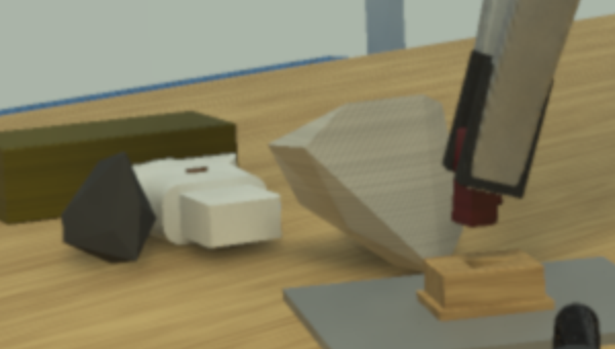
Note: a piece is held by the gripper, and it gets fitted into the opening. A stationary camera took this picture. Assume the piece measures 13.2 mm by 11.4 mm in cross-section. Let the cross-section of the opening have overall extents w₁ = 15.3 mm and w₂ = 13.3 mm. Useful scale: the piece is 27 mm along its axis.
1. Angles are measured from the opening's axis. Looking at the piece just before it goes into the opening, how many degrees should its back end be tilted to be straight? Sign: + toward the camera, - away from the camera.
+5°
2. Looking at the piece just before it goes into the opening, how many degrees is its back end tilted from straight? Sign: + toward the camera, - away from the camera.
-5°
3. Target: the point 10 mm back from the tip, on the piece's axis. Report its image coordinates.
x=474, y=190
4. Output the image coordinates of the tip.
x=472, y=225
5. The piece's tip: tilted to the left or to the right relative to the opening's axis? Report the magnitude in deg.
Left, 6°
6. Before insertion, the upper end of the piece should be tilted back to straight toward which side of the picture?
Left
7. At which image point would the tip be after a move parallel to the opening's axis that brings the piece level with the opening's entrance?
x=474, y=263
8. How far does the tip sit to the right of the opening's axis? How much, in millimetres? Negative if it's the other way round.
-2.5
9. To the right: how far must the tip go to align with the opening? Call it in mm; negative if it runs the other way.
2.5
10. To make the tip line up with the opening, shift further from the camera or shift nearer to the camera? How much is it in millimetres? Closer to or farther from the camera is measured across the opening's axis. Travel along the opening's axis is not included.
Hard to tell from this view: probably between 3.0 mm nearer and 10.0 mm further. I'd look again from closer, or from another side.
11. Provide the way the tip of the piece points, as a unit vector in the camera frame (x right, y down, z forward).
[-0.06, 1.00, 0.01]
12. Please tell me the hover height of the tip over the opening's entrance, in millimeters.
10.8 mm
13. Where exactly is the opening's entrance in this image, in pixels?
x=483, y=261
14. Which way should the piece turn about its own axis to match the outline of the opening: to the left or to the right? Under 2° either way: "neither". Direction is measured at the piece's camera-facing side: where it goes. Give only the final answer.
Left
